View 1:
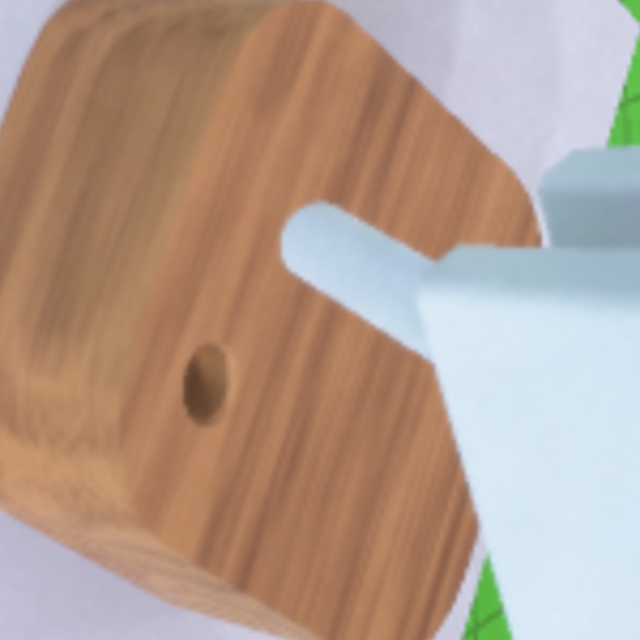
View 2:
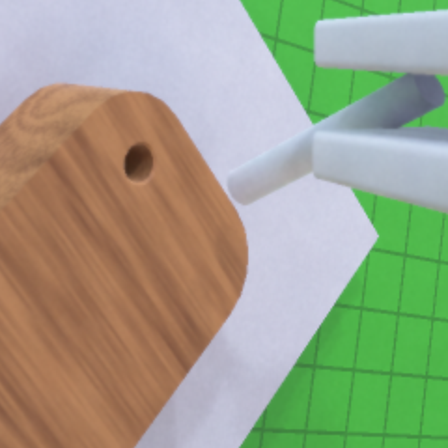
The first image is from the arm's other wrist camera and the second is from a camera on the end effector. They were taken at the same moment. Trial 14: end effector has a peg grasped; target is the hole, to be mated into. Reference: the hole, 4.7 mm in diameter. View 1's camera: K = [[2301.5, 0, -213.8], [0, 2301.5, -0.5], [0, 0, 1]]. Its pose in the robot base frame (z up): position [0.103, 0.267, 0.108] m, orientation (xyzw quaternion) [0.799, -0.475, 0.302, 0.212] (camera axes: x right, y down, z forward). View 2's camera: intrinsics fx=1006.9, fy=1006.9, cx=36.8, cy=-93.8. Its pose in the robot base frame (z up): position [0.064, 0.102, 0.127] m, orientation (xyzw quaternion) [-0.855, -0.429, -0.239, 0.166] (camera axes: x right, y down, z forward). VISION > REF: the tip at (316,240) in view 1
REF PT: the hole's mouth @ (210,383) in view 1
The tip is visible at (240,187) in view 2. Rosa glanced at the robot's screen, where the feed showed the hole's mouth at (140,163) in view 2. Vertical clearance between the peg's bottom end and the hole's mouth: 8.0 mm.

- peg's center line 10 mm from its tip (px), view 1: (408,295)
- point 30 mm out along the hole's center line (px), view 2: (328,202)
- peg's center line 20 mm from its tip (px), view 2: (358,124)
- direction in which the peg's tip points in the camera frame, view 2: [-0.52, 0.54, 0.66]
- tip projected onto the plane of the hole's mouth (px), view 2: (196,178)
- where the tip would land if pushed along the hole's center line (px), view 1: (202,223)
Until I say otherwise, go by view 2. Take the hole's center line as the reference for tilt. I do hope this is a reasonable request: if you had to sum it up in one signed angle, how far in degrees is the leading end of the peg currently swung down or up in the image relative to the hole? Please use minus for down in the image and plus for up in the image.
-28°
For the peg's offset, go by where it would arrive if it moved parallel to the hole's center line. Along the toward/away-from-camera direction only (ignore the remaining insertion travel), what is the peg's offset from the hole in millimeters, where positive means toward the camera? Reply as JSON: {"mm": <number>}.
{"mm": -9.9}
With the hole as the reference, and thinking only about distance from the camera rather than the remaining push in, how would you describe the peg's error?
Further from the camera than the target
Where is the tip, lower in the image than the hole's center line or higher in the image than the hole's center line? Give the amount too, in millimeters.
0.3 mm lower
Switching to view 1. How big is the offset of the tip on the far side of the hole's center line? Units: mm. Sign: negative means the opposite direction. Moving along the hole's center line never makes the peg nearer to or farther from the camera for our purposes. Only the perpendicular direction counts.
-3.3
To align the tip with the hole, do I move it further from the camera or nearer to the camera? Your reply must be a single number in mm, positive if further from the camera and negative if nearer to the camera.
3.3
